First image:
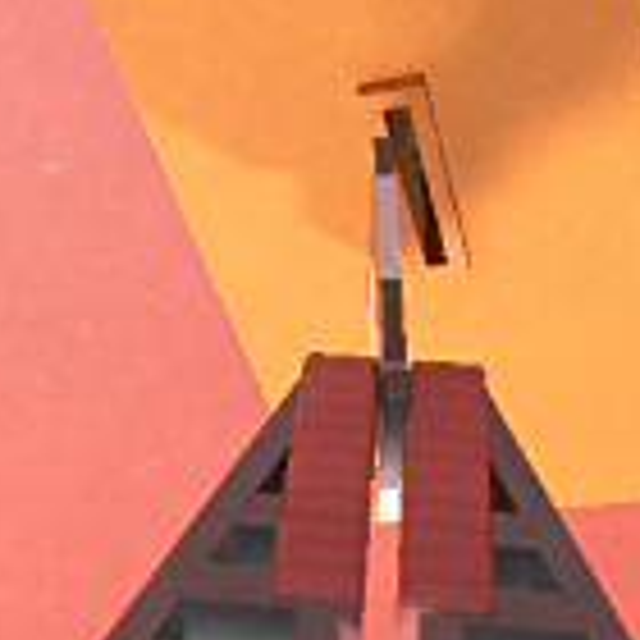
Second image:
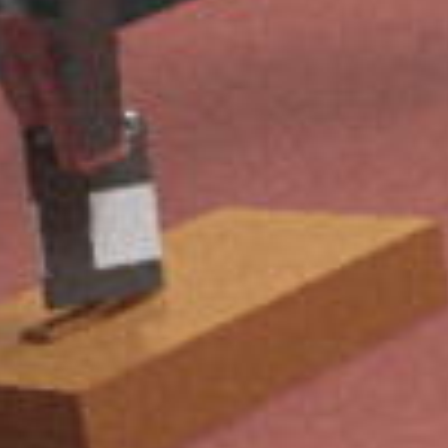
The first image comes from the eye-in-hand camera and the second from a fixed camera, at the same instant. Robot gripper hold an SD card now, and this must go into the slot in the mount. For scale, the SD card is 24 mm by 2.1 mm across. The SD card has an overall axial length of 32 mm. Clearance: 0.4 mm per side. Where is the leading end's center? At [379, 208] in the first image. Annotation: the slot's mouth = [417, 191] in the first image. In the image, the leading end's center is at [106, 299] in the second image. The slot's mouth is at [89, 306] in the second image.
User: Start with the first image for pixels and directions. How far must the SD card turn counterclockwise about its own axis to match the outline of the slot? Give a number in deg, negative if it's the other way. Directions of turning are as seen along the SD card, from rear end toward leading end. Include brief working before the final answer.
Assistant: Across its leading end, its midline runs from [369, 208] to [388, 208]
Matched to the slot, that would run from [370, 210] to [388, 207]
So it's rolled about 14° clockwise
So: +14

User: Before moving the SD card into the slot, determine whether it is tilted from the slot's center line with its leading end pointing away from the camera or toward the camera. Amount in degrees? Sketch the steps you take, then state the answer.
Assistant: Leading end at [379, 208]
30 mm back along its center line: [391, 443]
If it were straight, that would be at [372, 422]
The difference has a component of 22.7 px away from the camera
At about 6.37 px/mm, that's 22.7 / 6.37 = 3.6 mm
Its rear end leans asin(3.6 / 30) = 7° that way, so its leading end points toward the camera
So: toward, 7 deg

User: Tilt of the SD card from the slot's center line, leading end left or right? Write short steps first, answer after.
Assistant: Leading end at [379, 208]
30 mm back along its center line: [391, 443]
If it were straight, that would be at [372, 422]
The difference has a component of 19.2 px right
At about 10.45 px/mm, that's 19.2 / 10.45 = 1.8 mm
Its rear end leans asin(1.8 / 30) = 3° that way, so its leading end points left
So: left

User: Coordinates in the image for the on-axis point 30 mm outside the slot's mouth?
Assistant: [417, 402]

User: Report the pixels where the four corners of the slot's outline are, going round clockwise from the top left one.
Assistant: [381, 109], [407, 105], [449, 265], [425, 268]

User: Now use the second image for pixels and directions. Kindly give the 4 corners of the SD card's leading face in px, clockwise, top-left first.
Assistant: [45, 310], [159, 288], [165, 288], [51, 310]

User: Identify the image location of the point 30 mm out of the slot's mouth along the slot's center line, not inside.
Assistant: [55, 144]

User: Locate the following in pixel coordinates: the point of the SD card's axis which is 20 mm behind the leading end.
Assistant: [91, 187]

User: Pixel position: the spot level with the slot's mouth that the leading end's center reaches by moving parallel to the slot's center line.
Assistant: [108, 307]

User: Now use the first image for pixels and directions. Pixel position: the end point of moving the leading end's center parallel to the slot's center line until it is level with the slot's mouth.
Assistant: [379, 199]

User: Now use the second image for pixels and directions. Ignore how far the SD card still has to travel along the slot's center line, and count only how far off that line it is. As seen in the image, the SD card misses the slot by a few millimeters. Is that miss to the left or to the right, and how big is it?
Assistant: To the right, 3.3 mm

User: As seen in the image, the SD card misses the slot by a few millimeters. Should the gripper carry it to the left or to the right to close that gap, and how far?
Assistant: To the left, 3.3 mm
